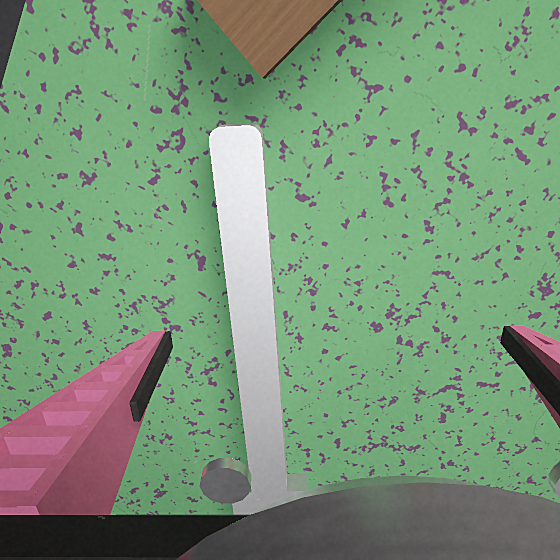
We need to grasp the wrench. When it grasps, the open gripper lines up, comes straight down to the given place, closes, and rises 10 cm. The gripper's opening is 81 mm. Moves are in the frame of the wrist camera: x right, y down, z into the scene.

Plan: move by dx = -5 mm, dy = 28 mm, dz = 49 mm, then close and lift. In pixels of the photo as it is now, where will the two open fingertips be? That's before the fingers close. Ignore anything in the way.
(192, 397) and (416, 395)

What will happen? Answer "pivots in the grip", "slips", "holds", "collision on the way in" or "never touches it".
holds
